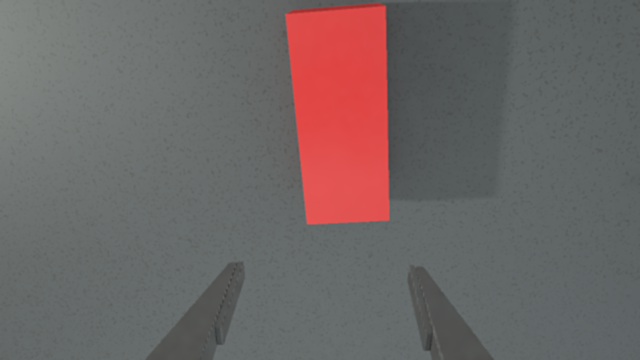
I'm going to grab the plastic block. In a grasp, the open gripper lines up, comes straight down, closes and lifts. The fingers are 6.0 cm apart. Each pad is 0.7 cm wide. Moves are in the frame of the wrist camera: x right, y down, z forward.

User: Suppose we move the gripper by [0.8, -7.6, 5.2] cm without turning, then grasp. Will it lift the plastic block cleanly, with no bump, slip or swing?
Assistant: Yes.

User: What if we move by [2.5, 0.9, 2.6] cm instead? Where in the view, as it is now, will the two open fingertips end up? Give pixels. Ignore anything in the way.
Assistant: [313, 276] and [455, 280]

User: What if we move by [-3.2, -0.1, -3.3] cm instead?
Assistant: [116, 288] and [319, 293]
